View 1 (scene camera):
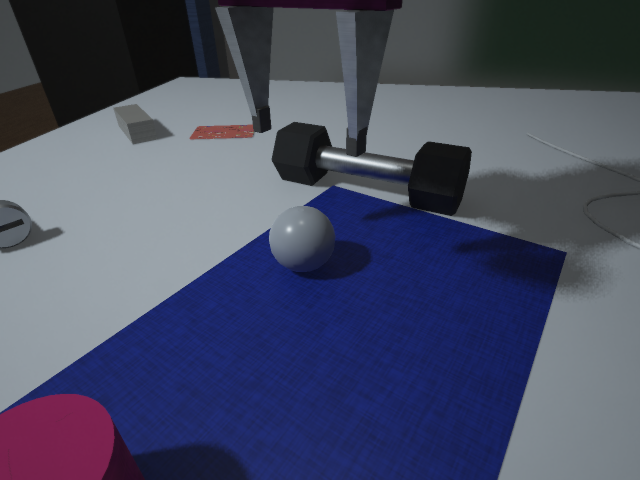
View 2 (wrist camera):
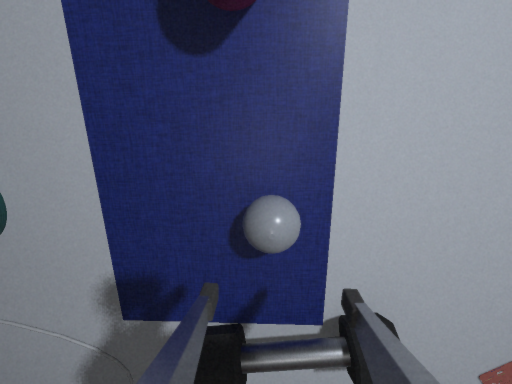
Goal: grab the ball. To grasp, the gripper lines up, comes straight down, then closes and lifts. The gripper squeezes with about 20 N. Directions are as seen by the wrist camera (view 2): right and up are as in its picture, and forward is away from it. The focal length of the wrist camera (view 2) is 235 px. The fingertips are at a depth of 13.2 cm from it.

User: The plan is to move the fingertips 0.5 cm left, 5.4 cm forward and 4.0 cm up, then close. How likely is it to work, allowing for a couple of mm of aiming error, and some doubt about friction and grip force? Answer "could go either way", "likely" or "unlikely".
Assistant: could go either way
